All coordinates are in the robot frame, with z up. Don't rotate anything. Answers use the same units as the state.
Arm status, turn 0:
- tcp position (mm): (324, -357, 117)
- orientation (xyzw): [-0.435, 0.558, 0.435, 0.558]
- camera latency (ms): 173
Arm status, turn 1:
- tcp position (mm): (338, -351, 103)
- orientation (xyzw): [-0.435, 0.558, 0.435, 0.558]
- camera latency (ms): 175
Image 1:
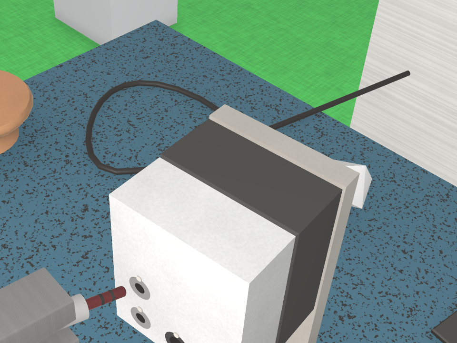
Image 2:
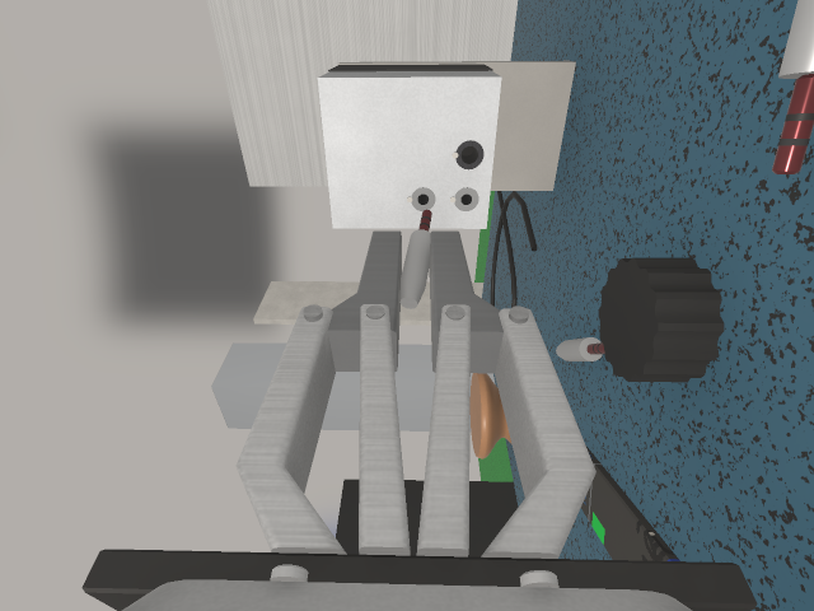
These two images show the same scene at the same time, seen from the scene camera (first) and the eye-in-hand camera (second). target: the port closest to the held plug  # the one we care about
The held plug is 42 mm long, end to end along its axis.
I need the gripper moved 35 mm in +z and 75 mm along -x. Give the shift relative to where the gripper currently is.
(-75, 0, 35)
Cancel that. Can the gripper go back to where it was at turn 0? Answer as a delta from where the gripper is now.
(-14, -6, 14)
